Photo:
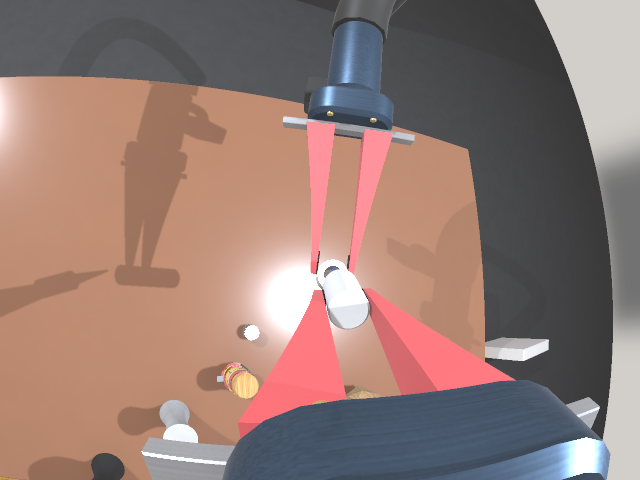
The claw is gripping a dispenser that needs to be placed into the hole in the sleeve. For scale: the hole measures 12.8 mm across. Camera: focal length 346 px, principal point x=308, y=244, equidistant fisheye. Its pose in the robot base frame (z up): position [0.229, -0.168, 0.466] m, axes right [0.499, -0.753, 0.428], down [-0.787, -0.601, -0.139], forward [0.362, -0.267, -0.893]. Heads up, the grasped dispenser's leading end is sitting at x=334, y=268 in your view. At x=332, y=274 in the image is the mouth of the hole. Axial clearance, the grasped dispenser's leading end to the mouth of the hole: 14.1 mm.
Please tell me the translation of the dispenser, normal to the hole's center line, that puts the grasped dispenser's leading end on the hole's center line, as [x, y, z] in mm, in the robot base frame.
[-2.7, -2.0, 0.0]
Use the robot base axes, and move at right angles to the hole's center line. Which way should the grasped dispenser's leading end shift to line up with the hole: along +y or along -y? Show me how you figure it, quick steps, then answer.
Move right ≈ 0.2 mm, along [0.50, -0.75, 0.43]
Move down in the image ≈ 3.4 mm, along [-0.83, -0.56, -0.01]
y: 0.2 × -0.75 + 3.4 × -0.56 = -2.1 mm
=> -y
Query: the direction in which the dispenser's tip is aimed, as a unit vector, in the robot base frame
[0.49, -0.14, -0.86]
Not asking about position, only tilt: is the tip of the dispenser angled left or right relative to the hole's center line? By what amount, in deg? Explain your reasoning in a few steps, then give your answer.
Tip at x=334, y=268
50 mm back along its center line: x=342, y=292
If it were straight, that would be at x=340, y=261
The difference has a component of 2.0 px right
At about 1.93 px/mm, that's 2.0 / 1.93 = 1.0 mm
Its rear end leans asin(1.0 / 50) = 1° that way, so its tip points left
=> 1° left
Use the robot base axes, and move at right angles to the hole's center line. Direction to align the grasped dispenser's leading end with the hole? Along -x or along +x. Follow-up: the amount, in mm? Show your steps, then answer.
Move right ≈ 0.2 mm, along [0.50, -0.75, 0.43]
Move down in the image ≈ 3.4 mm, along [-0.83, -0.56, -0.01]
x: 0.2 × 0.5 + 3.4 × -0.83 = -2.7 mm
=> 2.7 mm -x
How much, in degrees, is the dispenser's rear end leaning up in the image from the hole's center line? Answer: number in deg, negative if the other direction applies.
-19
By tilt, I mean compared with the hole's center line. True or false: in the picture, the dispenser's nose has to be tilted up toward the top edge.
False
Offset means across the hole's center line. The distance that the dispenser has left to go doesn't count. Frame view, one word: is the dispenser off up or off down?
up
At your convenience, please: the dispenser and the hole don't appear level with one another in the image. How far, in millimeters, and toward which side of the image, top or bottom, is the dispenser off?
Toward the top, 3.4 mm
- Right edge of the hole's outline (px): x=342, y=274
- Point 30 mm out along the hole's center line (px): x=336, y=272
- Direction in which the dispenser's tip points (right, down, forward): [-0.02, -0.18, 0.98]
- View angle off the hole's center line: 5°
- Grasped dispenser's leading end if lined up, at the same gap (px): x=334, y=273
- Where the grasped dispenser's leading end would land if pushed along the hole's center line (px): x=332, y=270
